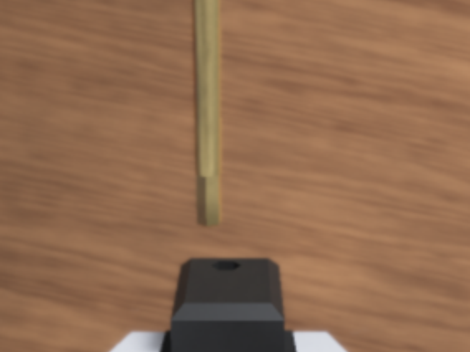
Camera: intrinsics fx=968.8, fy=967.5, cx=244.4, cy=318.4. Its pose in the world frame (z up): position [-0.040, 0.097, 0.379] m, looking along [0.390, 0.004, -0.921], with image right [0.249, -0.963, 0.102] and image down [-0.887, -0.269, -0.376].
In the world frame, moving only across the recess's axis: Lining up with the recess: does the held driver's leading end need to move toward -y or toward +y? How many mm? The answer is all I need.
5 mm -y
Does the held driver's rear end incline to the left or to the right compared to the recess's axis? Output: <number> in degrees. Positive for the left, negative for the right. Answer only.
0
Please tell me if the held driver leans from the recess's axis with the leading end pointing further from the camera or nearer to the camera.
further
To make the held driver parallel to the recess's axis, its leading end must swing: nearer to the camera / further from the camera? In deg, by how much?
2° nearer
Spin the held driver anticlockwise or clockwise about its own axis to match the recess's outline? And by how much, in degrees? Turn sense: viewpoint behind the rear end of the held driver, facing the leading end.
Unclear from this view: probably between 31° clockwise and 1° clockwise. A closer look or another angle would help.
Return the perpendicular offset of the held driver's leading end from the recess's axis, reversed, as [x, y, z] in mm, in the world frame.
[-11.7, -5.3, 13.2]
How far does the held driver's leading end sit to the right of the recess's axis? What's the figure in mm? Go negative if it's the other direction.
-3
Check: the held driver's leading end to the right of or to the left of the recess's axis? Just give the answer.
left
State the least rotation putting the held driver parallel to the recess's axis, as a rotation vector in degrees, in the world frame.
[-1, 2, 0]
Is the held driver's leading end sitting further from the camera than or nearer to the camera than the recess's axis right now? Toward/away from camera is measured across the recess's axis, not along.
further
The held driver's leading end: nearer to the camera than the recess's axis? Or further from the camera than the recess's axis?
further
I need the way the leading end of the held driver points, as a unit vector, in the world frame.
[-0.64, -0.24, -0.73]
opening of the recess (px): [226, 265]
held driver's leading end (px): [209, 223]
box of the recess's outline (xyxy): [211, 261, 240, 269]
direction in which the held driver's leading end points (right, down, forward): [0.00, 0.91, 0.42]
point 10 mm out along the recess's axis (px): [225, 210]
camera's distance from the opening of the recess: 16.9 cm
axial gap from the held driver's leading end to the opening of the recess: 2 mm
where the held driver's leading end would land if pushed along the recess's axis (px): [209, 234]
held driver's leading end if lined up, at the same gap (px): [225, 253]
